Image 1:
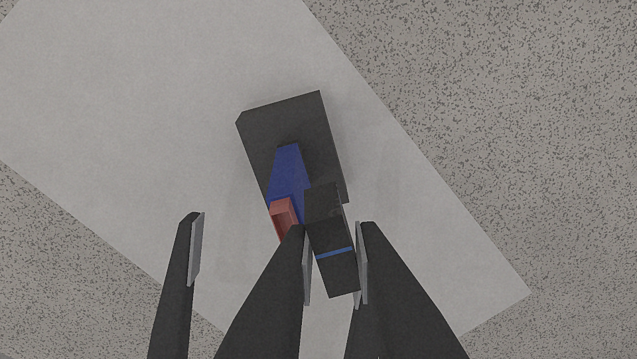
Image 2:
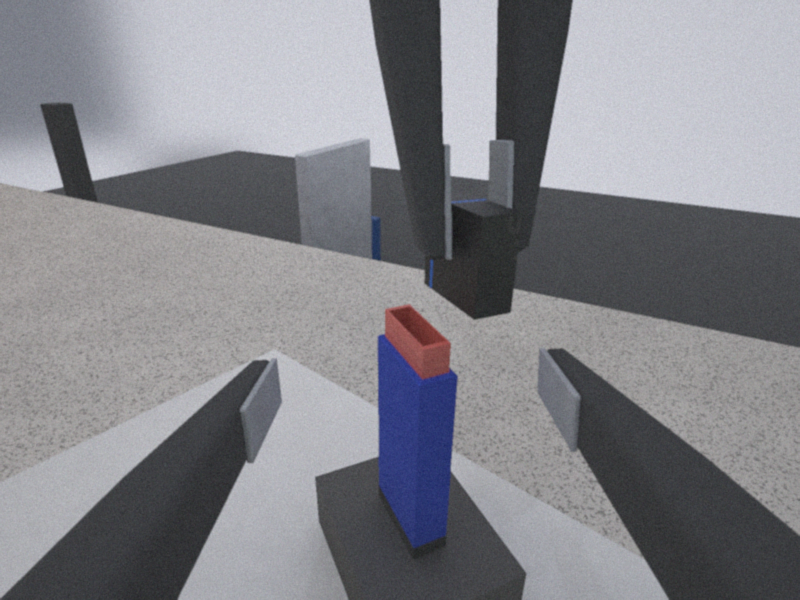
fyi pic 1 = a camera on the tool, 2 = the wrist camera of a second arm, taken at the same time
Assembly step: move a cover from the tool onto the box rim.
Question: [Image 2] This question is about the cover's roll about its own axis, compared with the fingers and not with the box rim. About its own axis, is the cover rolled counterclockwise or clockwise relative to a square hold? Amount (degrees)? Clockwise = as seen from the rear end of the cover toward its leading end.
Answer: counterclockwise, 13°
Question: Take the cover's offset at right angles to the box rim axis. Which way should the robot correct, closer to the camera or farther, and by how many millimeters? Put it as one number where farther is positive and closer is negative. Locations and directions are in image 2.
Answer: -15.4 mm
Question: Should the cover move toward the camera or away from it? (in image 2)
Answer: toward
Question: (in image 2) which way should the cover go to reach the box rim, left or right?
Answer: left
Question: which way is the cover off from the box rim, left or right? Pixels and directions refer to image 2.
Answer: right
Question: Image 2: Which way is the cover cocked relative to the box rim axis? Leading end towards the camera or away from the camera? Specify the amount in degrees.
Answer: towards, 3°
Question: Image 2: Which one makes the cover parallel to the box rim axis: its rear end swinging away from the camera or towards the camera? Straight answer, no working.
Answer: towards
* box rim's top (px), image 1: (288, 236)
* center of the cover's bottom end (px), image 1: (329, 218)
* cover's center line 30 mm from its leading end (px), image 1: (334, 254)
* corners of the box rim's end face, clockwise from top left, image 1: (268, 212), (288, 207), (306, 258), (287, 263)
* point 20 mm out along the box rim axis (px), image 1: (285, 262)
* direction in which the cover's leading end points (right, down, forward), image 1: [-0.05, -0.36, 0.93]
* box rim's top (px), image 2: (416, 325)
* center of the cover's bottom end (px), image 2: (464, 297)
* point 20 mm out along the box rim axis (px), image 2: (417, 266)
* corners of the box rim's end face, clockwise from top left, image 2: (384, 308), (409, 304), (451, 343), (423, 349)
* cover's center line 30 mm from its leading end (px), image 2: (471, 210)
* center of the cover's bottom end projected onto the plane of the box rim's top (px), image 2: (464, 305)
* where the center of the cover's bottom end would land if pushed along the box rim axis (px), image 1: (329, 214)
